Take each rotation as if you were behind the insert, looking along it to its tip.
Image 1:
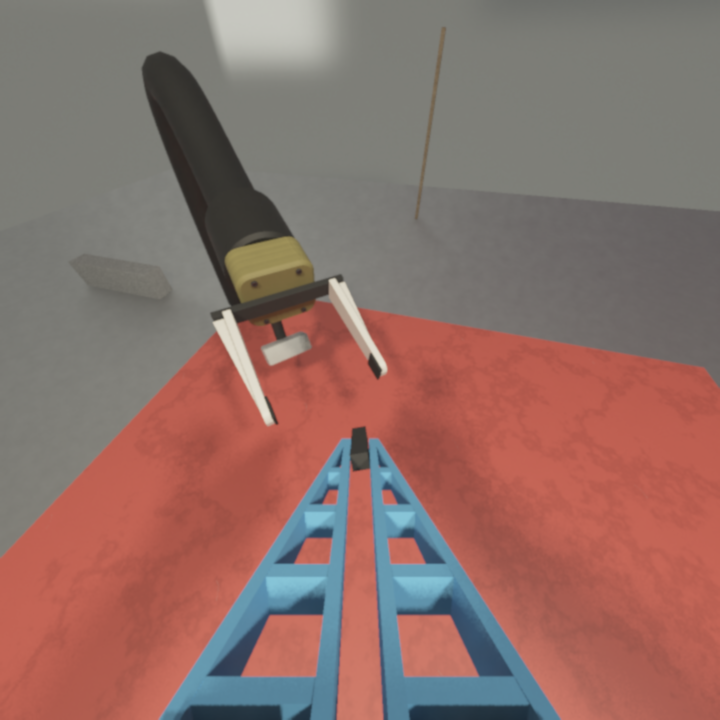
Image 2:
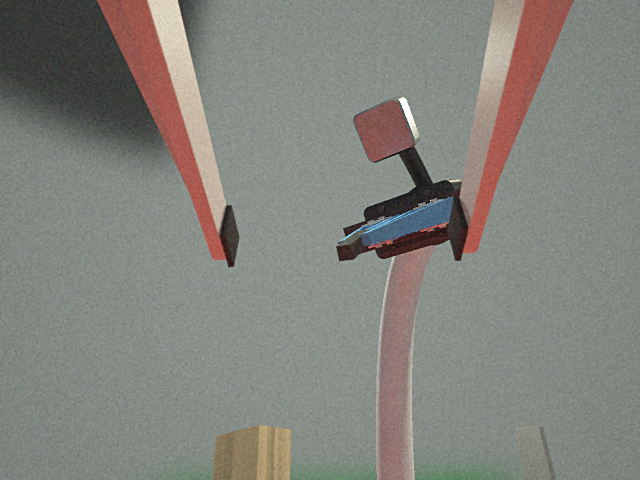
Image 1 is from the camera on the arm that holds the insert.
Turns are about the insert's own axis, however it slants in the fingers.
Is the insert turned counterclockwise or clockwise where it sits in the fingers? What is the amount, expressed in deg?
10° counterclockwise
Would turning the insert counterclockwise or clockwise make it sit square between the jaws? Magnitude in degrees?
10° clockwise
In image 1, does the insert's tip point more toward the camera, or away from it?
away
